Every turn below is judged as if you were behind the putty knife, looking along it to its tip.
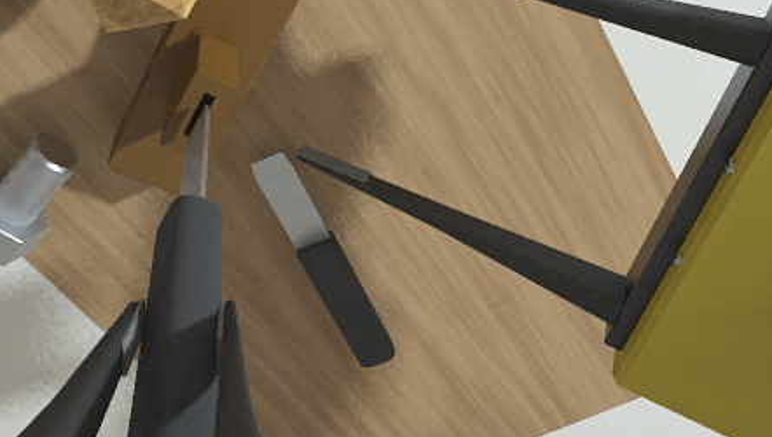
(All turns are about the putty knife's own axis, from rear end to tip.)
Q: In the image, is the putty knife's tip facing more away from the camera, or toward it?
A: away

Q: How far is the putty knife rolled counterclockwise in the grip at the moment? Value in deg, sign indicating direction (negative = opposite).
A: -27
